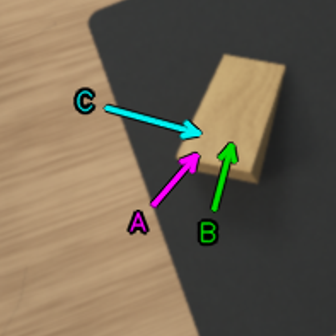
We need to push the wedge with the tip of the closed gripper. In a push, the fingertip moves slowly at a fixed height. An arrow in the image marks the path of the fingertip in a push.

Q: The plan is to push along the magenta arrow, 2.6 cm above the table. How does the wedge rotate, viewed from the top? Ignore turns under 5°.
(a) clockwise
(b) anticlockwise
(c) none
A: c
